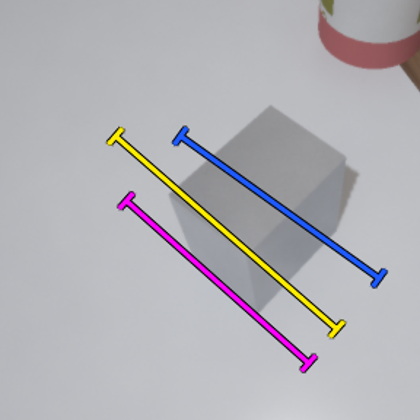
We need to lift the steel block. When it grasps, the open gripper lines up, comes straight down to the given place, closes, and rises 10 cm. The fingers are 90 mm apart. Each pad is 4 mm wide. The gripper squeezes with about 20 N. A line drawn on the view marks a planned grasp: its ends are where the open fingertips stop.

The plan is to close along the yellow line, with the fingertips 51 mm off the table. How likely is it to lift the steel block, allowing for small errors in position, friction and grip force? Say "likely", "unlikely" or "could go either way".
unlikely
